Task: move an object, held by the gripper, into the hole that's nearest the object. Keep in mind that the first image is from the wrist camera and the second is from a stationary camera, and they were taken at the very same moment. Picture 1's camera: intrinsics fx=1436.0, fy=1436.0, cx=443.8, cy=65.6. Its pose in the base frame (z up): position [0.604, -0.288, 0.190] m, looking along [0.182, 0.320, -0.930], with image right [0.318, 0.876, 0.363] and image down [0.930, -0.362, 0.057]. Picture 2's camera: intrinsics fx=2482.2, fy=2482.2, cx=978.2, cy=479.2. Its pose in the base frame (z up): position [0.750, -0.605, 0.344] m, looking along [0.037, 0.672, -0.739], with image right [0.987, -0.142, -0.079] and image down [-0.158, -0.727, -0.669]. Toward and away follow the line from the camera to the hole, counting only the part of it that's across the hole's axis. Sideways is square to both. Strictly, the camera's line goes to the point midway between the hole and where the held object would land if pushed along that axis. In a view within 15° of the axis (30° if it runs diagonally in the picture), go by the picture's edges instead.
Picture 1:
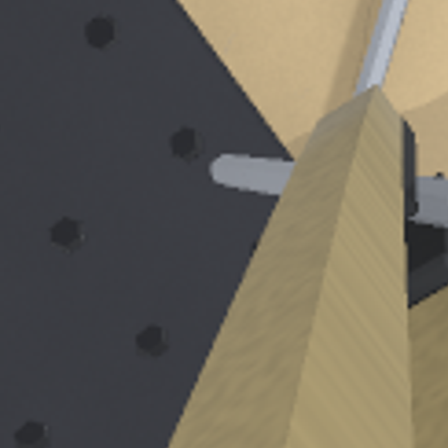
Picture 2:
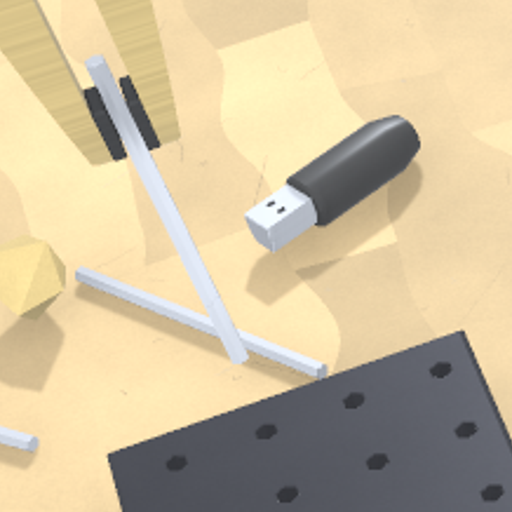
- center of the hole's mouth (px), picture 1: (186, 144)
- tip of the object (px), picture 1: (224, 169)
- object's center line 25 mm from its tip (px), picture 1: (291, 179)
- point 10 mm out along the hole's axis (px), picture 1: (203, 154)
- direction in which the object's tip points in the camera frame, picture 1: [-0.40, 0.03, 0.92]
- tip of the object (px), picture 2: (240, 358)
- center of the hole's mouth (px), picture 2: (265, 431)
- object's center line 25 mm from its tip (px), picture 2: (189, 255)
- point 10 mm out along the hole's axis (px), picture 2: (250, 394)
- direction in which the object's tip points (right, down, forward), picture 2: [0.15, 0.70, 0.70]
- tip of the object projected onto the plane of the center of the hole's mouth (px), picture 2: (270, 429)
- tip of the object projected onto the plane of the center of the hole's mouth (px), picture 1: (190, 150)
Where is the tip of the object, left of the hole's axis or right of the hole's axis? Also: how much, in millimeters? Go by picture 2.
0.9 mm right
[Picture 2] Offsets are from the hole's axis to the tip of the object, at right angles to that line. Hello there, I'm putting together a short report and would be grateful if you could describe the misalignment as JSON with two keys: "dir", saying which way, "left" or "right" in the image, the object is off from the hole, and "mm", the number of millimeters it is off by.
{"dir": "right", "mm": 0.9}
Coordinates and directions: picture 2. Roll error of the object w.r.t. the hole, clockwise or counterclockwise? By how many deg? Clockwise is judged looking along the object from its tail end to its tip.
Can't tell exactly from this view: probably between 18° clockwise and 11° counterclockwise. A closer look or another angle would help.
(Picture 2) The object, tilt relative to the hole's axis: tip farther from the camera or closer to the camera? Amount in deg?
5° closer
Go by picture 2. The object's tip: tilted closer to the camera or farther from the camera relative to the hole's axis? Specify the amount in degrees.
5° closer
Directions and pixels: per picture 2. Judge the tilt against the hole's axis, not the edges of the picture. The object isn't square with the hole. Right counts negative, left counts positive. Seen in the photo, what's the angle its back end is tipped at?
2°
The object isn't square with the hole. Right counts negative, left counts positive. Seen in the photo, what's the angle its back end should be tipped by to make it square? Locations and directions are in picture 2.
-2°
